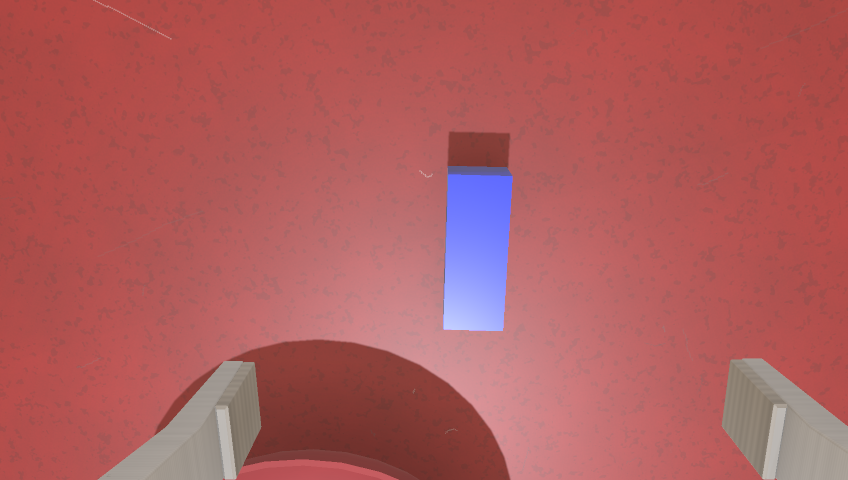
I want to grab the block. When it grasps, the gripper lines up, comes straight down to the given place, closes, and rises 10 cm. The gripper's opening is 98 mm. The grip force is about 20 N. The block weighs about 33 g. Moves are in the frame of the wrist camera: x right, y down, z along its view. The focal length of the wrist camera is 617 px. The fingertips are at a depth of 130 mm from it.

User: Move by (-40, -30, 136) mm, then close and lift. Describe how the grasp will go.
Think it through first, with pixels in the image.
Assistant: Open fingertips: (251, 245) and (477, 243)
Their height above the table: 10 mm
Way in: a finger hits the block at (484, 234).
Answer: A finger hits the block on the way in.

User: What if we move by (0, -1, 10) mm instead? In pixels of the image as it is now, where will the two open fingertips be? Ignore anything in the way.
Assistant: (270, 377) and (702, 375)

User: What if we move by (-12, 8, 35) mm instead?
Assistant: (249, 393) and (616, 391)

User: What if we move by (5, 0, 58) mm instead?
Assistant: (326, 347) and (648, 345)

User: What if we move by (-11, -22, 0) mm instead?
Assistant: (208, 291) and (673, 287)

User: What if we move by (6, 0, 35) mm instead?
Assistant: (314, 362) and (681, 360)

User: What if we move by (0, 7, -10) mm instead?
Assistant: (245, 440) and (750, 439)

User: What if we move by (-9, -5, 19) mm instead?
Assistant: (243, 352) and (648, 350)
